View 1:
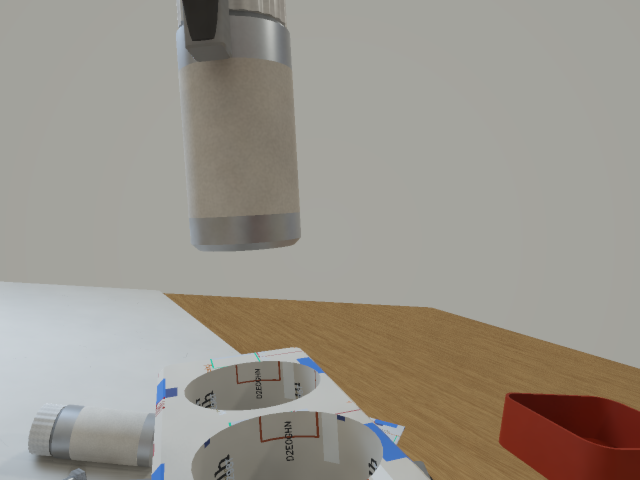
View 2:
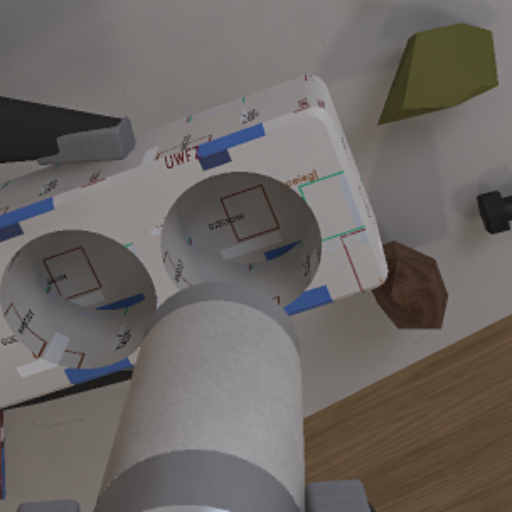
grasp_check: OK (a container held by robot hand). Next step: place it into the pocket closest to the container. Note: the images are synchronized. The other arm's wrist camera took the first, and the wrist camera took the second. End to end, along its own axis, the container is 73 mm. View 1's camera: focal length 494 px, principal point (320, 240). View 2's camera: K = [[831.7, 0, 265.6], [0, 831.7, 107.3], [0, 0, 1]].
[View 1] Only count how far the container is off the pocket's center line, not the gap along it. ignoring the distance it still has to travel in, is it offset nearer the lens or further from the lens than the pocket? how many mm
nearer the lens, 2 mm
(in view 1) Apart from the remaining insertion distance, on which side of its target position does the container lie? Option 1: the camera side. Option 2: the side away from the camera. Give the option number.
1
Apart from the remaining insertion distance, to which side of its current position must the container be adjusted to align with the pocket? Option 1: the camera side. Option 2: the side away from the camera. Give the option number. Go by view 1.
2
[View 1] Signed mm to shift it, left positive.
1 mm
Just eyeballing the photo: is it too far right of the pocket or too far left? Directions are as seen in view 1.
It's too far right.
